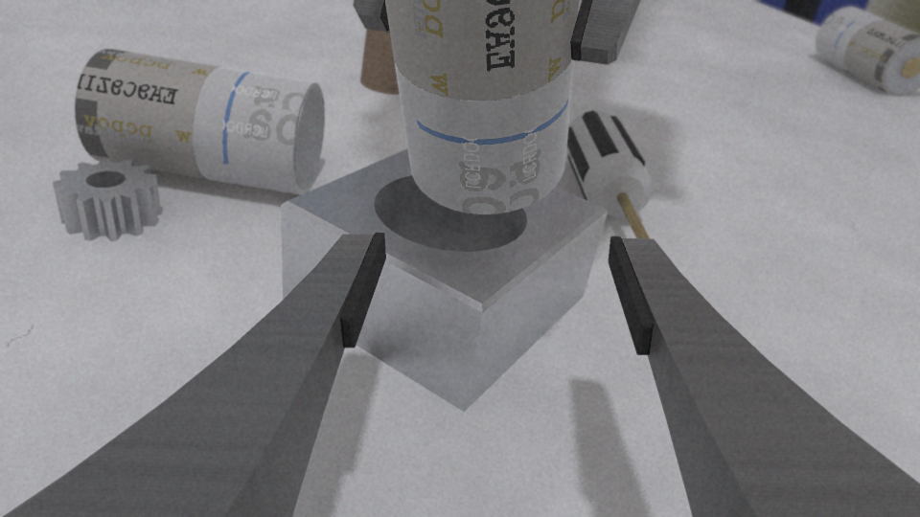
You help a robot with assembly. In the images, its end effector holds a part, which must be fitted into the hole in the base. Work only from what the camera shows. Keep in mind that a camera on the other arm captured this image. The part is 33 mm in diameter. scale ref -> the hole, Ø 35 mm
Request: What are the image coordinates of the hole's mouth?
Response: (451, 209)
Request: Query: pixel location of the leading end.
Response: (487, 159)
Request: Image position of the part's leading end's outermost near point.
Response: (484, 215)
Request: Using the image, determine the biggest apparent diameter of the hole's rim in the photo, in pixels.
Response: 154 px
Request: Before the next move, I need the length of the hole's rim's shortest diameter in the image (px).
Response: 75 px
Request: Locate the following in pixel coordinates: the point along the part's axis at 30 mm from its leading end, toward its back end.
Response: (483, 34)
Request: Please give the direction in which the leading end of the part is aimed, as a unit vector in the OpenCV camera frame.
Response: [0.05, 0.63, 0.77]
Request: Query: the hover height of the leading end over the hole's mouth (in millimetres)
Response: 14.6 mm
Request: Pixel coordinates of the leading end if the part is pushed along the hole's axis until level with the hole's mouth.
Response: (477, 218)
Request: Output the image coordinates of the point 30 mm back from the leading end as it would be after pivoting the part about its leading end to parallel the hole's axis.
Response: (511, 15)
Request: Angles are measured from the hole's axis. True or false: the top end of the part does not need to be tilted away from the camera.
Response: False
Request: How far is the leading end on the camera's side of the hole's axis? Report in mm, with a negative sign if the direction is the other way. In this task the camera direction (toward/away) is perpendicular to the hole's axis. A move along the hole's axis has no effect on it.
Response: +2.2
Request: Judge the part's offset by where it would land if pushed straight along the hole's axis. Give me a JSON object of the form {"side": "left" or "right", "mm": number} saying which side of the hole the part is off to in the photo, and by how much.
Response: {"side": "right", "mm": 6.2}
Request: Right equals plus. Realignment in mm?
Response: -6.2 mm
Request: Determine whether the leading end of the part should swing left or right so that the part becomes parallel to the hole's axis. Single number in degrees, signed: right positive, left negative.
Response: -9
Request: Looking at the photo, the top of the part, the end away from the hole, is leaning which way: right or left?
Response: left
